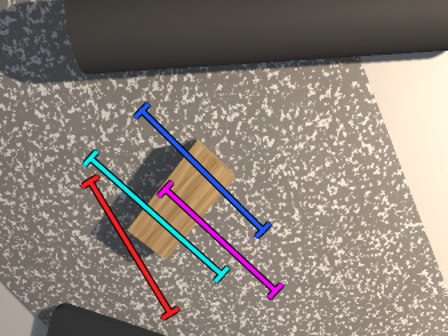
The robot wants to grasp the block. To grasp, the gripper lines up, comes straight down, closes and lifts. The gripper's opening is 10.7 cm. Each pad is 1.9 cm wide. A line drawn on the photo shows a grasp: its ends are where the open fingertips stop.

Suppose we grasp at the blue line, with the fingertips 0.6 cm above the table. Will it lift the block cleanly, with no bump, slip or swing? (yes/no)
yes
